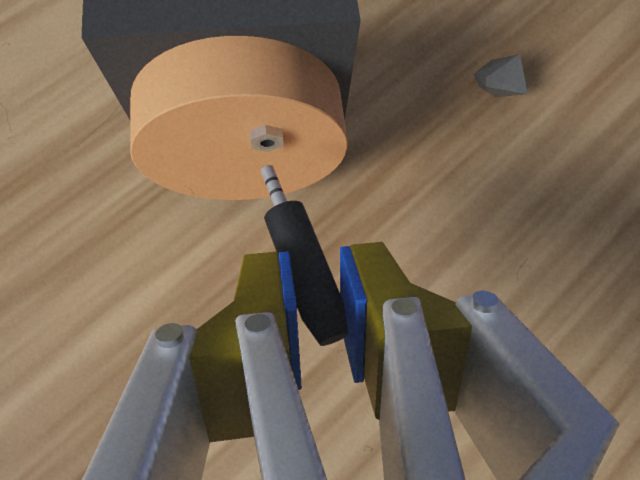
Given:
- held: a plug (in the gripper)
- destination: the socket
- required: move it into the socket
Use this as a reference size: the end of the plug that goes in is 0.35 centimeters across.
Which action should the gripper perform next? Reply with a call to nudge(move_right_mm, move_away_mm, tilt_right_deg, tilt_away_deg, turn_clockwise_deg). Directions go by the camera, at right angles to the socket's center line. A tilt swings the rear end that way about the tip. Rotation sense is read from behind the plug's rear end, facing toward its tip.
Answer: nudge(0.8, 3.7, -14, 7, 0)

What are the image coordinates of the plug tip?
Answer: (266, 167)

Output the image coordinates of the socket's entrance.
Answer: (267, 143)

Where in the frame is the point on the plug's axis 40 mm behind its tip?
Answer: (321, 307)

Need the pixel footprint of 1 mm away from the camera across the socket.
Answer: 1.9

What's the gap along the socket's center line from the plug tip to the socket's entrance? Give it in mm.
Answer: 9 mm

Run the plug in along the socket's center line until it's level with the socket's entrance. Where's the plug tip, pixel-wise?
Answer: (263, 136)

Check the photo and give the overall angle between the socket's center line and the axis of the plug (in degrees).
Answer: 16°
